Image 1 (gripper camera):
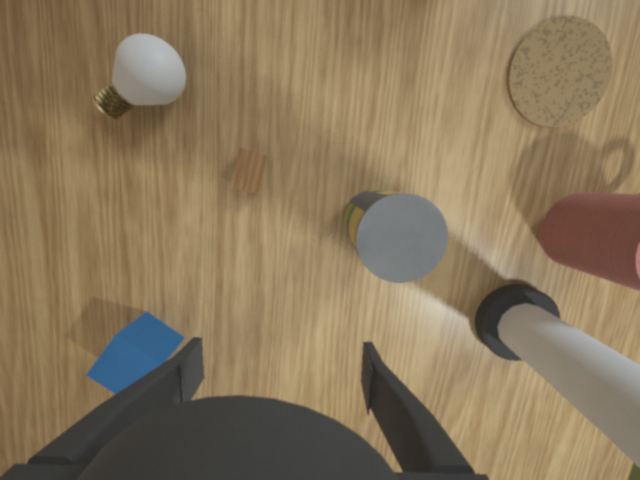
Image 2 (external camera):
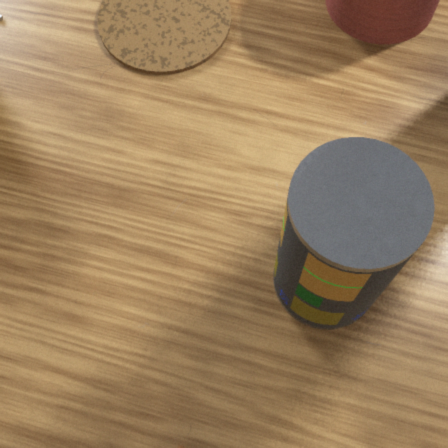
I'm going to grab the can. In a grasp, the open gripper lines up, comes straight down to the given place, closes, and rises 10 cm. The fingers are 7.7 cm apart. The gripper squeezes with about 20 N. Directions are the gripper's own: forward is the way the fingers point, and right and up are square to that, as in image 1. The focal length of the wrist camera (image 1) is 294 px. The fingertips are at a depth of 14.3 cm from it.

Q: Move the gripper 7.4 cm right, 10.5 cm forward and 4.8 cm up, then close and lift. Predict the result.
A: It's held firmly, and lifts cleanly.

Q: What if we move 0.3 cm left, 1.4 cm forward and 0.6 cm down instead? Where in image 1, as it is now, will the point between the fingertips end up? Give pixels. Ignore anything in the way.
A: [280, 353]

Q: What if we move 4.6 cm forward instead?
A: [291, 316]

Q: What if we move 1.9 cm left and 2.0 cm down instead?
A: [244, 394]

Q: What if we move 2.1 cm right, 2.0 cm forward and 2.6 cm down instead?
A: [323, 382]
